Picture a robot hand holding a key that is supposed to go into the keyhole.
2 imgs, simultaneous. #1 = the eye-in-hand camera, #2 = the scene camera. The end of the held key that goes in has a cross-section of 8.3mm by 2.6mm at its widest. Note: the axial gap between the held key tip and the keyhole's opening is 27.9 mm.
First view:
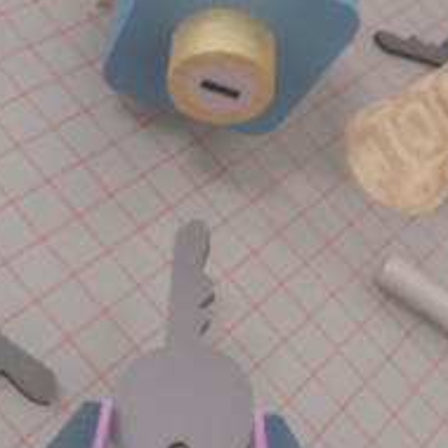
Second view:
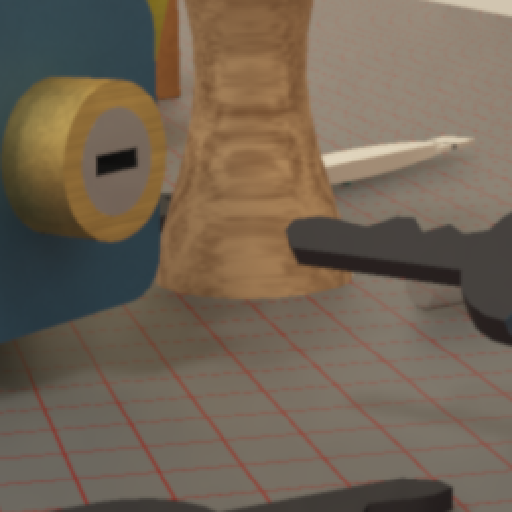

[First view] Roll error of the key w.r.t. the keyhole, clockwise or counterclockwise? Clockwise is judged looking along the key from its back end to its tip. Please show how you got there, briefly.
Across its tip, its midline runs from (192, 223) to (205, 223)
Matched to the keyhole, that would run from (192, 221) to (204, 225)
So it's rolled about 28° counterclockwise
Answer: counterclockwise
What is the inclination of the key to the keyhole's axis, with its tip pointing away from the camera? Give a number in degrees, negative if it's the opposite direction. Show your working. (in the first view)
If it were straight, the key would be seen about 58° from end-on
It's seen about 58° from end-on
Its back end leans 58 - 58 = 0°
Answer: 0
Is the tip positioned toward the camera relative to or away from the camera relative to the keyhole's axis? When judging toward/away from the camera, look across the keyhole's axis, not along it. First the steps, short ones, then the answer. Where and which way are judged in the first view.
The first view: tip at (198, 223), keyhole at (220, 89)
The second view: tip at (292, 233), keyhole at (116, 161)
Let g be the gap along the axis, d the offset away from the first view's camera, and s the offset to the right in the first view
s ≈ -2.5 mm
In the first view it looks 25.2 mm out along the axis: 0.75 g + 0.66 d + 0.01 s = 25.2
In the second view it looks 6.8 mm across the axis (down is positive): 0.84 d - 0.55 s = 6.8
Solving: g = 28.0 mm, d = 6.5 mm
Answer: away
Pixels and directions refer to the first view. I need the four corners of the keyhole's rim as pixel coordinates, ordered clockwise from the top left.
(204, 78), (242, 91), (236, 100), (198, 86)
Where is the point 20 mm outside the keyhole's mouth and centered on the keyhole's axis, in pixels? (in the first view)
(215, 170)
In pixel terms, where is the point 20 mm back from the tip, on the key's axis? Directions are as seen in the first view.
(190, 317)
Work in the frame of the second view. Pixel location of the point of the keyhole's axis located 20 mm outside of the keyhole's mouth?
(239, 172)
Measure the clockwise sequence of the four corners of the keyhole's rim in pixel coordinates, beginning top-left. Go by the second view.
(95, 155), (136, 146), (137, 167), (96, 177)
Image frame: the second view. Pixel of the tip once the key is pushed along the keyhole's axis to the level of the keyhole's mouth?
(119, 213)
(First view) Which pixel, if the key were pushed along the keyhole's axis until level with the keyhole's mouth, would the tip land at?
(207, 109)
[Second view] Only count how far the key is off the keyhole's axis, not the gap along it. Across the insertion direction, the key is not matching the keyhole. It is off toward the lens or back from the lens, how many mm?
Back from the lens, 1.6 mm.
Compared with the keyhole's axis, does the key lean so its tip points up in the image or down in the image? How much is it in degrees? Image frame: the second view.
0 degrees
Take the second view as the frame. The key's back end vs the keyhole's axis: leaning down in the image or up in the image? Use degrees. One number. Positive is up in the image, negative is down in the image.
0
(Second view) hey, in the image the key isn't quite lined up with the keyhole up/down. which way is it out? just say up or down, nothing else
down
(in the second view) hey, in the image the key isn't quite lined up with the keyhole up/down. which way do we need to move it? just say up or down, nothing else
up
